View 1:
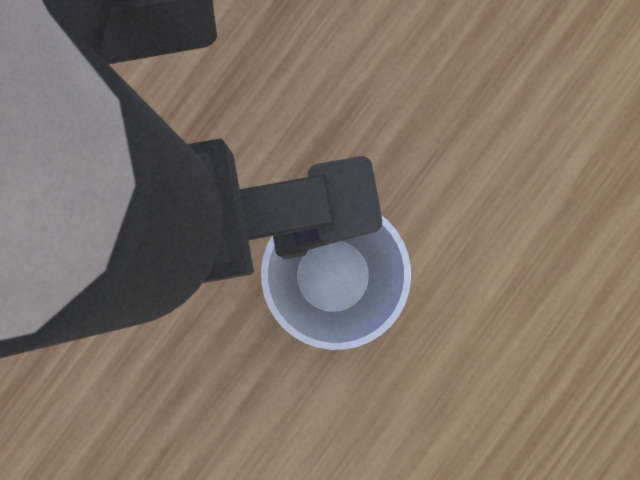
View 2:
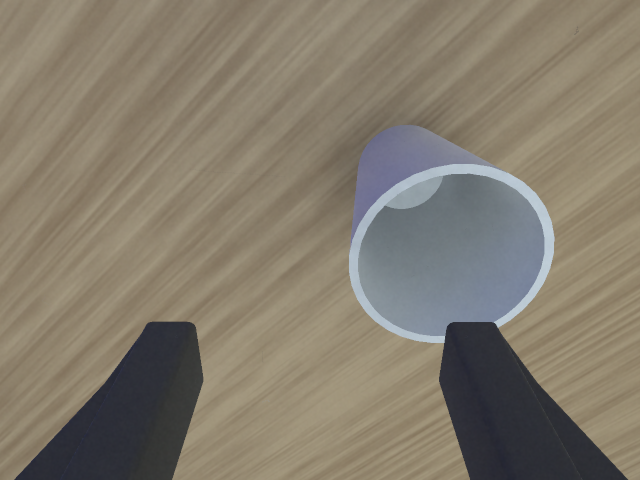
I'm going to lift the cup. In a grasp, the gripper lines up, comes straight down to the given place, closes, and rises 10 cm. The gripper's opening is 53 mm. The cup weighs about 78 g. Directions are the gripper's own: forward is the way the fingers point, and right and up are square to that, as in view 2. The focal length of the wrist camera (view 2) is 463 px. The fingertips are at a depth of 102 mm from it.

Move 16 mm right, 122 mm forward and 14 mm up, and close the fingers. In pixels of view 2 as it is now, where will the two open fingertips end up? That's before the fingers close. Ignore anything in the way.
(297, 145) and (417, 145)

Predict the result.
A finger hits the cup on the way in.

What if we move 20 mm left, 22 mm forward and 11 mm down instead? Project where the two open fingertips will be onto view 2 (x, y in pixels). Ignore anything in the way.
(152, 329) and (345, 330)
